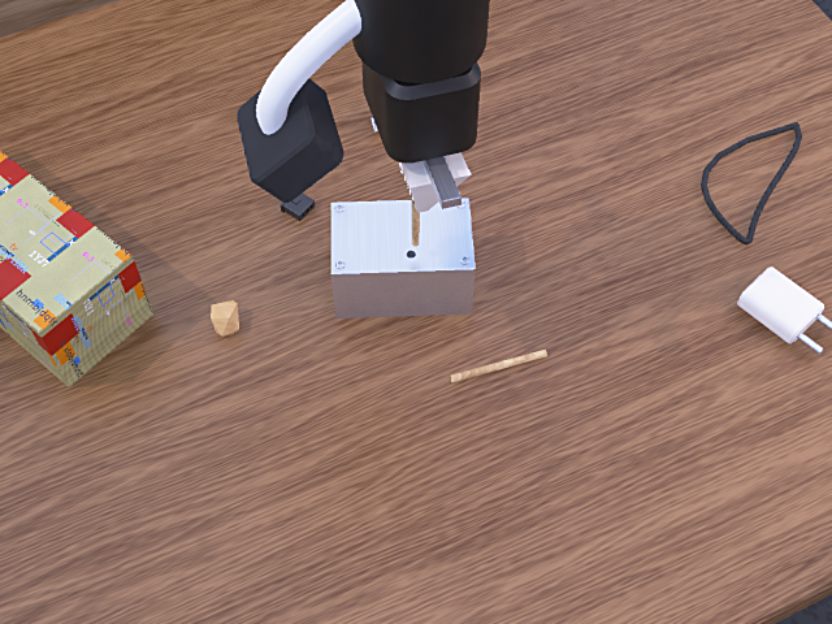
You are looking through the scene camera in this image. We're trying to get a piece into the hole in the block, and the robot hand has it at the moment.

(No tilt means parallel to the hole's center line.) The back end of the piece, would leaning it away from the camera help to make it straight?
Yes
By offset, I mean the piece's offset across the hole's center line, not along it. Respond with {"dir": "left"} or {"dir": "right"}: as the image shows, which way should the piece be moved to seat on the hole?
{"dir": "left"}
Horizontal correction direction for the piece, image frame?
left
